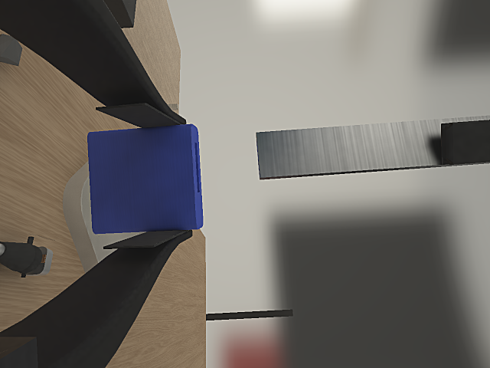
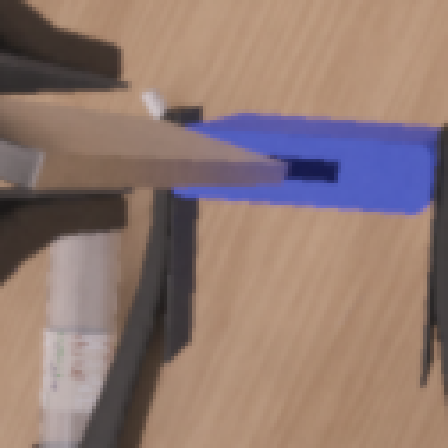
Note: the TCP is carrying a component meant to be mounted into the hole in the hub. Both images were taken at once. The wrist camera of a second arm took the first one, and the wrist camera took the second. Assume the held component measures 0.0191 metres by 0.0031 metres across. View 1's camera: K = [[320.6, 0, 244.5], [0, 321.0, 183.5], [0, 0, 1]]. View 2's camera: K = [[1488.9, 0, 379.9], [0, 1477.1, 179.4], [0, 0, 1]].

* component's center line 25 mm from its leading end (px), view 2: (173, 148)
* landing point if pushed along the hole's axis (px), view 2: (256, 140)
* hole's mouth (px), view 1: (197, 167)
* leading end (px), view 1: (257, 155)
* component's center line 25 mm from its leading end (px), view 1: (320, 151)
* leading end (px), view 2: (221, 152)
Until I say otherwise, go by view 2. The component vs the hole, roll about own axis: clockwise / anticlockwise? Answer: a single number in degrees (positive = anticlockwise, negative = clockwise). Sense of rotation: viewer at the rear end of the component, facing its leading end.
-15
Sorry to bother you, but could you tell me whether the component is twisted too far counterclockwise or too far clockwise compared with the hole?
Clockwise
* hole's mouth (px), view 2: (275, 167)
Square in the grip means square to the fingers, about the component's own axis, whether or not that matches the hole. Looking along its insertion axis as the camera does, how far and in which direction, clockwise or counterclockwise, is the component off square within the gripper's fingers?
It's 21° clockwise off square in the fingers.
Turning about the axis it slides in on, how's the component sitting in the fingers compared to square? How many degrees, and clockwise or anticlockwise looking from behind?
21 degrees clockwise
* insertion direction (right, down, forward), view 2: [0.12, -0.10, 0.99]
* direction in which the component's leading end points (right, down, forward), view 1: [-1.00, 0.07, 0.01]
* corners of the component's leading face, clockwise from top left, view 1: (255, 132), (259, 177), (259, 179), (255, 135)
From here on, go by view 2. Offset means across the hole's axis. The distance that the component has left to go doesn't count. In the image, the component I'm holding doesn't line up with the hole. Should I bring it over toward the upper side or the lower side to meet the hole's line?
lower
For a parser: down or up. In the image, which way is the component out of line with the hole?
up
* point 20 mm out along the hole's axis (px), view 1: (247, 164)
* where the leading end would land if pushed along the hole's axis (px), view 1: (199, 159)
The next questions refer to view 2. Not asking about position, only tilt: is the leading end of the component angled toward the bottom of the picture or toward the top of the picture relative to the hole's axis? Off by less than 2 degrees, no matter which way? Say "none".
down
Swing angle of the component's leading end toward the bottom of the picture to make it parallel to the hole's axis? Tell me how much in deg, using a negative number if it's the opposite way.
-5
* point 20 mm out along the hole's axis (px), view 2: (249, 179)
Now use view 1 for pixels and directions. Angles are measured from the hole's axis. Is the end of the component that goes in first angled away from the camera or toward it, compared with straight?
toward
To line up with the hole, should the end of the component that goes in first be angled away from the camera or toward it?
away
